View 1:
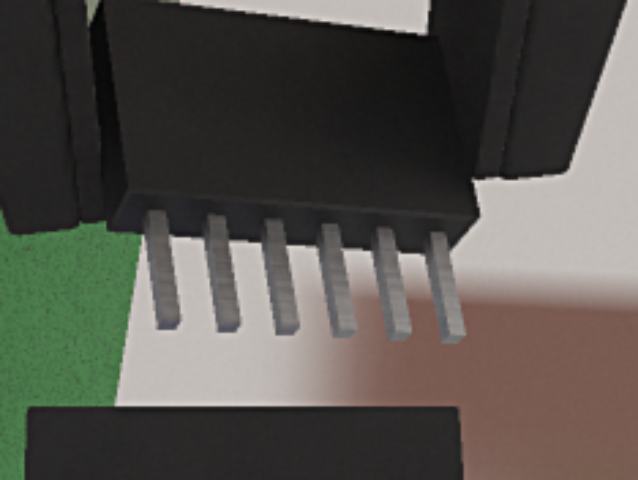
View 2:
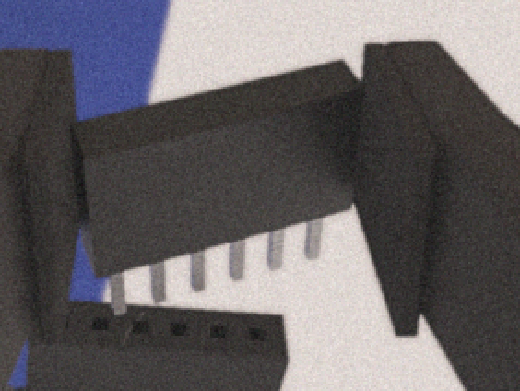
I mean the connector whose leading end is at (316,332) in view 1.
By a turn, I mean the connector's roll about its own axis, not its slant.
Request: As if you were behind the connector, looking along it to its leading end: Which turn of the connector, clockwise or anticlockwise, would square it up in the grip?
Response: Clockwise
